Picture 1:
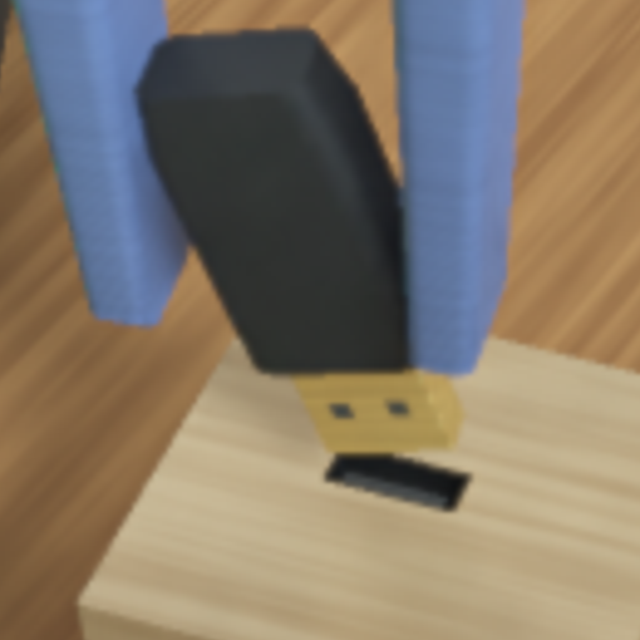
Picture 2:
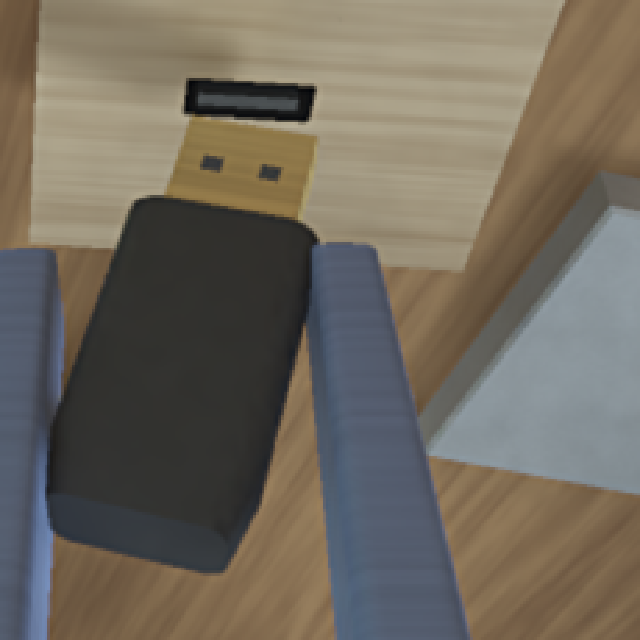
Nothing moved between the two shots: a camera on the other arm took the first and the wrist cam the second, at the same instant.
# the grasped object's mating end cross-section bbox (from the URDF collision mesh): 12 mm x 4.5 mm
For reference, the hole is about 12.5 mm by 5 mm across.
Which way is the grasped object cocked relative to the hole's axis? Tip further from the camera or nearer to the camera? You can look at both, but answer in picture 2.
nearer
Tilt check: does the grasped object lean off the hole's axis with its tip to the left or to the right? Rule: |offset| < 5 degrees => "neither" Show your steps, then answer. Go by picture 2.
Tip at (253, 140)
30 mm back along its center line: (174, 402)
If it were straight, that would be at (270, 402)
The difference has a component of 96.5 px to the left
At about 12.52 px/mm, that's 96.5 / 12.52 = 7.7 mm
Its rear end leans asin(7.7 / 30) = 15° that way, so its tip points to the right
Answer: right
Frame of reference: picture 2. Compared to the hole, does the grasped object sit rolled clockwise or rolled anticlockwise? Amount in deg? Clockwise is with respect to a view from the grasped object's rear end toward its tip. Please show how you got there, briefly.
Across its tip, its midline runs from (191, 130) to (317, 150)
Matched to the hole, that would run from (191, 125) to (317, 156)
So it's rolled about 7° anticlockwise
Answer: 7 degrees anticlockwise
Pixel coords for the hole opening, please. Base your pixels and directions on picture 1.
(397, 477)
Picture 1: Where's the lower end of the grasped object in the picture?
(397, 434)
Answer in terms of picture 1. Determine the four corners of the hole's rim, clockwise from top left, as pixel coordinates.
(342, 441), (473, 474), (453, 514), (321, 480)
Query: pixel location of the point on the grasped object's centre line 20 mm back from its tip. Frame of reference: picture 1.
(321, 271)
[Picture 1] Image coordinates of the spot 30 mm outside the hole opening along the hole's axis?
(377, 226)
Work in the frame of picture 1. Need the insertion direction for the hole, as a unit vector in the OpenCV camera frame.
[-0.04, 0.62, 0.79]
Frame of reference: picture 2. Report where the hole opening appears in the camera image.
(248, 100)
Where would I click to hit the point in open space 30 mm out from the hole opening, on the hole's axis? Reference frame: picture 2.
(264, 347)
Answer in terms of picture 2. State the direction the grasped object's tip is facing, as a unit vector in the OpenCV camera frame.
[0.30, -0.73, 0.61]
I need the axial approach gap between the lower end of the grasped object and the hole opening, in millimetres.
5.5
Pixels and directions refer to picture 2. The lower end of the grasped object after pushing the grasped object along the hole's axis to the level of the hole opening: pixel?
(251, 100)
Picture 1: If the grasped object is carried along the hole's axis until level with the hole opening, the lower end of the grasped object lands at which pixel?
(400, 477)
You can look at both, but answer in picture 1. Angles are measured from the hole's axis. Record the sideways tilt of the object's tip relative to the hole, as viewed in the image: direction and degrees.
Right, 15°
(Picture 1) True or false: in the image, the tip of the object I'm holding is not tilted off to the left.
True
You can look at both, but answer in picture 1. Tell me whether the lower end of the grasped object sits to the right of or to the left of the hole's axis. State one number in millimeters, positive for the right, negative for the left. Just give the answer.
0.2
